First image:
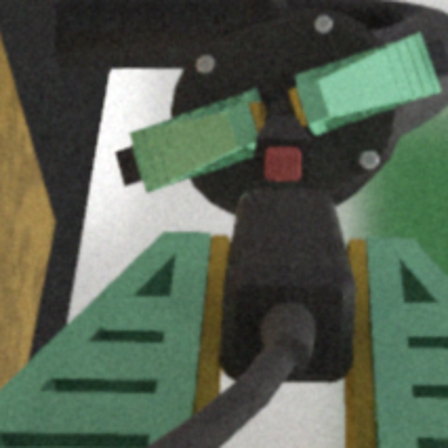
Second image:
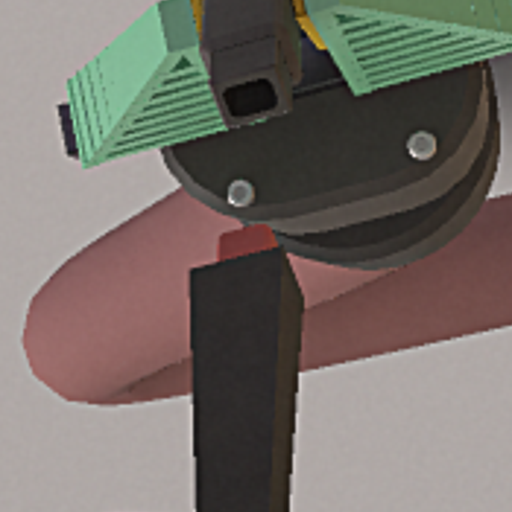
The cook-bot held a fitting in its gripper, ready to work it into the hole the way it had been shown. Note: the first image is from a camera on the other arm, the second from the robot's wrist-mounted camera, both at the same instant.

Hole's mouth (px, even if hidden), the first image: (284, 217)
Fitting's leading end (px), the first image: (282, 167)
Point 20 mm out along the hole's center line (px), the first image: (283, 182)
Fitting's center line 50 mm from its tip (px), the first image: (282, 119)
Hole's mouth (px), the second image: (250, 98)
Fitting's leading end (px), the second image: (248, 242)
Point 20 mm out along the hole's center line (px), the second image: (249, 189)
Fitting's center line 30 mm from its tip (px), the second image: (243, 460)
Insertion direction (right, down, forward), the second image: [-0.03, -0.52, 0.85]
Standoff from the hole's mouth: 30 mm
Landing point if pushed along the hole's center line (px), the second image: (250, 97)
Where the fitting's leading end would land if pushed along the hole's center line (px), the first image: (284, 216)

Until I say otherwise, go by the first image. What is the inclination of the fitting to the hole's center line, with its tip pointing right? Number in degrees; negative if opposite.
0

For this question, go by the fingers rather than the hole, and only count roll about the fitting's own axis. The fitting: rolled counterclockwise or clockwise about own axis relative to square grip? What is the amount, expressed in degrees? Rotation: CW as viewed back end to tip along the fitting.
Counterclockwise, 21°

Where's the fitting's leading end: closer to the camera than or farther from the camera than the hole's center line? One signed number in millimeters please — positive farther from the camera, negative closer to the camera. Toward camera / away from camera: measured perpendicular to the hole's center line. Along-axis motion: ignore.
0

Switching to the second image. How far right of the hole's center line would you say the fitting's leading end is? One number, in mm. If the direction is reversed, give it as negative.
0
